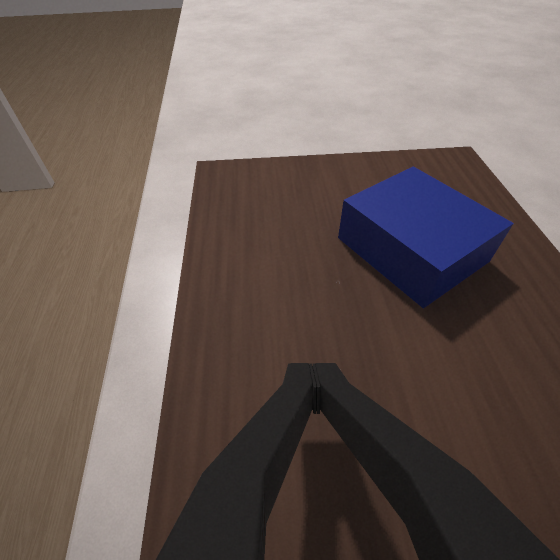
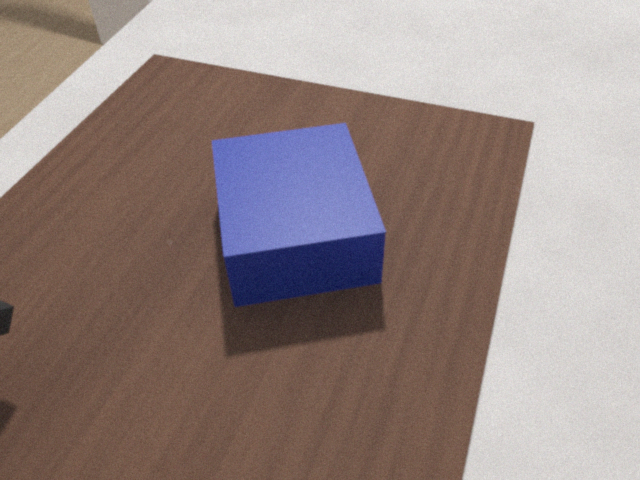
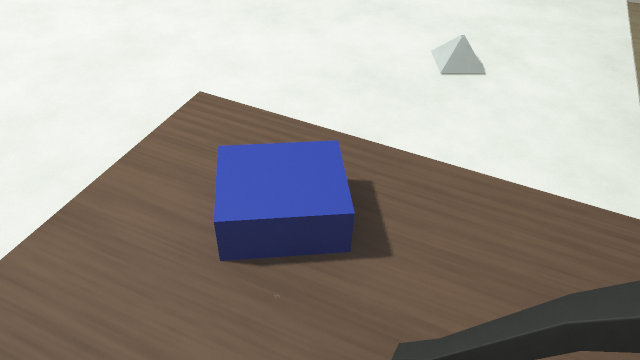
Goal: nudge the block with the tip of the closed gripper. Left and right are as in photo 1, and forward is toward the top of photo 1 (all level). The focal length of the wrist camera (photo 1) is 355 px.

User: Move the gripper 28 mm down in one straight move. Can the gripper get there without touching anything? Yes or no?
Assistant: No

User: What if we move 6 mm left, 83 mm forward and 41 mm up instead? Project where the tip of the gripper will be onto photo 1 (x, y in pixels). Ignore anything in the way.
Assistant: [291, 156]
